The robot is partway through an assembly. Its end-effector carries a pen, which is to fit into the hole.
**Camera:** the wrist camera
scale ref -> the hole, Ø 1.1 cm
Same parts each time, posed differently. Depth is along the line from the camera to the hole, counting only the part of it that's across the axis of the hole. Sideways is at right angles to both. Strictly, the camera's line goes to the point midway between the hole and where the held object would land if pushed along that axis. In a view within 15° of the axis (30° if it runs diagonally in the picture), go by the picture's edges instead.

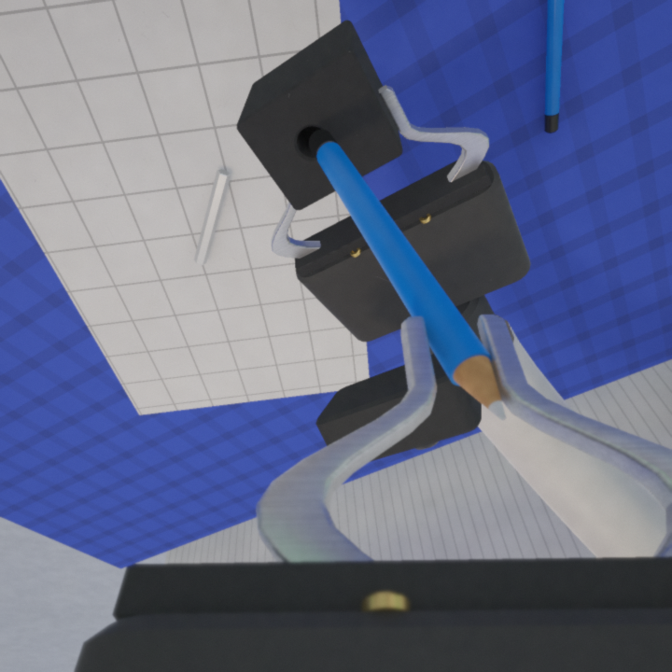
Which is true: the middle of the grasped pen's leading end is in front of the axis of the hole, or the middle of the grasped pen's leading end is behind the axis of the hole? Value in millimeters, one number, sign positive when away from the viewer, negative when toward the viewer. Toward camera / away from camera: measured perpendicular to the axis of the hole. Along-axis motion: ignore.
-3
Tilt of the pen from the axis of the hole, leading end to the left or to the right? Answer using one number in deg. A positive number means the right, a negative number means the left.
-16
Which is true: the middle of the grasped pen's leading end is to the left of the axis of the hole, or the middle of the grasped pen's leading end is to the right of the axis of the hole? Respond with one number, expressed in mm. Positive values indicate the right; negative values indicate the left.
3
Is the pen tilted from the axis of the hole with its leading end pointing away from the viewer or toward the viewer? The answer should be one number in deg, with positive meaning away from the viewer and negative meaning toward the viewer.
2

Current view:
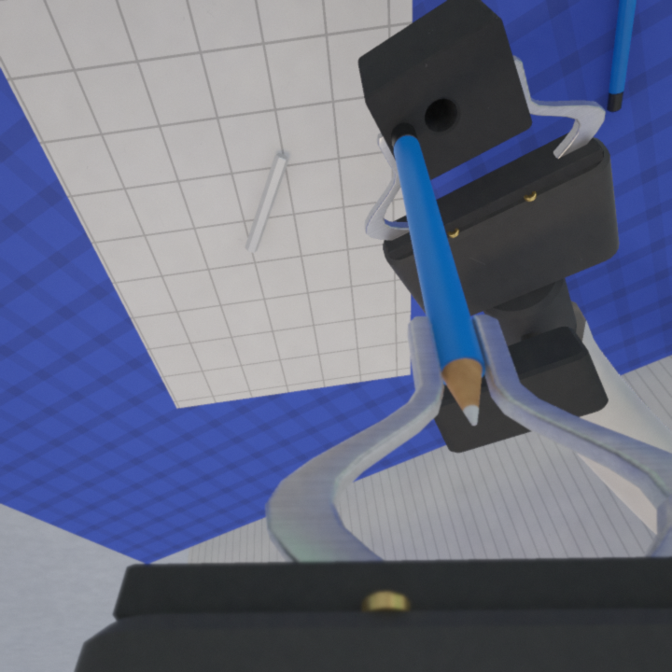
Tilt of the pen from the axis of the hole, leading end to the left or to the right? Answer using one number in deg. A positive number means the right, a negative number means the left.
1
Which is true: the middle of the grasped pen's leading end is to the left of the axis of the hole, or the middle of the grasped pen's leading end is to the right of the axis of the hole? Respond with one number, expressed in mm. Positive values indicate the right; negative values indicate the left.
-14
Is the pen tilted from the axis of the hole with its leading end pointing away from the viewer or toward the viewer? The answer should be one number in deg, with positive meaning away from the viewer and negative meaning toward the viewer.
2

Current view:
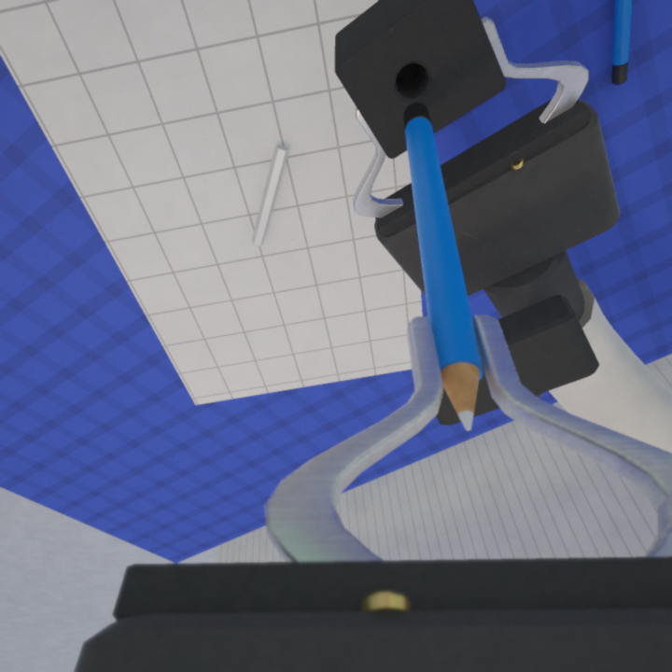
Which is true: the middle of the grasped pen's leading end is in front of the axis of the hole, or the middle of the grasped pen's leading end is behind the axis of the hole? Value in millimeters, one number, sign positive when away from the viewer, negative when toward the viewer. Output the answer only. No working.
7
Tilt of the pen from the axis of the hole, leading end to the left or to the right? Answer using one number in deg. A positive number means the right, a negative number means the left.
3
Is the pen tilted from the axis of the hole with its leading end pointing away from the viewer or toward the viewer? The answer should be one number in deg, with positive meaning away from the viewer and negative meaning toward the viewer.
-3

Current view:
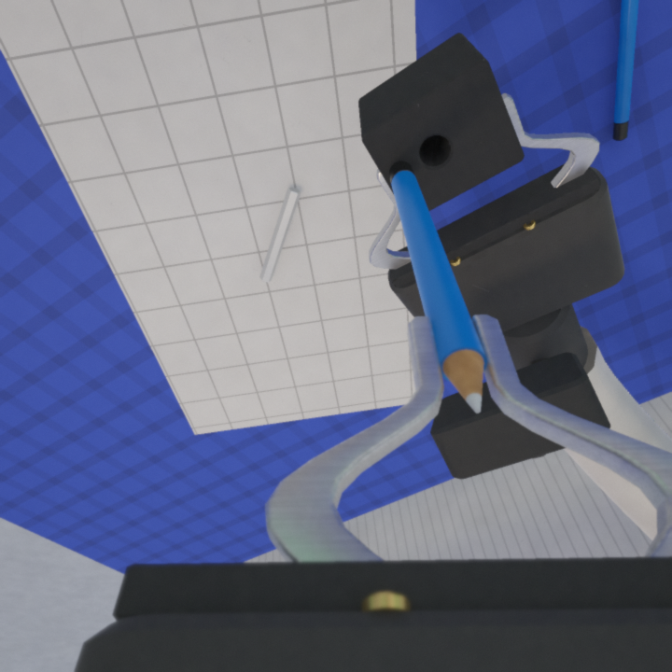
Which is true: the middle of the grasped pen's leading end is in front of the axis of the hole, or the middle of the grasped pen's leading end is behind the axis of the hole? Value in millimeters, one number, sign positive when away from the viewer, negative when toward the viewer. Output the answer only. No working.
2
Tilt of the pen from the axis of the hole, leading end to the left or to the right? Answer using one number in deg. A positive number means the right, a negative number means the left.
-2
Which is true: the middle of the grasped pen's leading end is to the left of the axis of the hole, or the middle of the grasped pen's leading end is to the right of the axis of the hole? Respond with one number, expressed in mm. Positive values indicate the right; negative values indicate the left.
-13
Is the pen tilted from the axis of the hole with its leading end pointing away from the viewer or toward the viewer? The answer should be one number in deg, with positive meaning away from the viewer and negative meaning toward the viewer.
5

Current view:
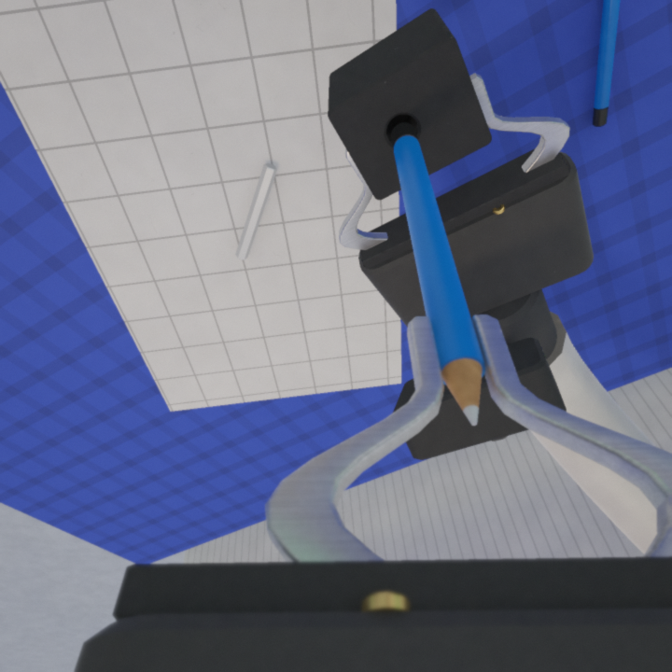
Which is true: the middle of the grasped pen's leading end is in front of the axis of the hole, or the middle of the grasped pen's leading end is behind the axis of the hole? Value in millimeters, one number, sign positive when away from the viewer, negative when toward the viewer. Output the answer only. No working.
0
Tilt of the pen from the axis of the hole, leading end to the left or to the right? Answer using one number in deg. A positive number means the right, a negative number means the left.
0
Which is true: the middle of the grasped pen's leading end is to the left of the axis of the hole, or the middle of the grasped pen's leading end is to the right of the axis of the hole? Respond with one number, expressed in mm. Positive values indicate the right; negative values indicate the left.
0
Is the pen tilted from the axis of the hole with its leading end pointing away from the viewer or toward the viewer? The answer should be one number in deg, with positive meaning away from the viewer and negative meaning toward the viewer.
0

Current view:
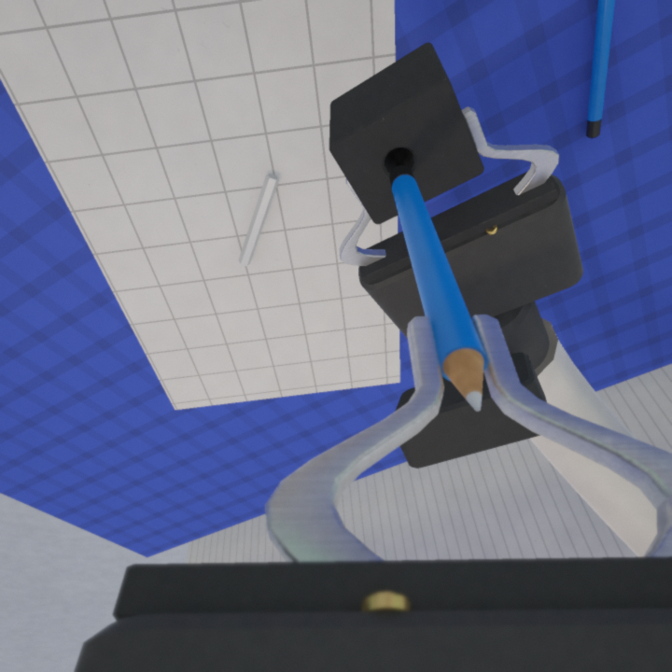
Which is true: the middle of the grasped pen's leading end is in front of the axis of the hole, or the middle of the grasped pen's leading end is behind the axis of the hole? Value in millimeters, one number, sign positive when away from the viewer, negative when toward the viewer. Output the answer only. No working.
2
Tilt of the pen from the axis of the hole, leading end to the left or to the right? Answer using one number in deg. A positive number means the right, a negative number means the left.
-2
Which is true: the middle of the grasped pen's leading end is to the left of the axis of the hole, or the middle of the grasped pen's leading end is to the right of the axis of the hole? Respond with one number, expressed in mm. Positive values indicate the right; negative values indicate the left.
0
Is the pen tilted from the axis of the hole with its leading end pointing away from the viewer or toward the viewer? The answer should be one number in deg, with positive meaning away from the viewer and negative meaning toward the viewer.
10
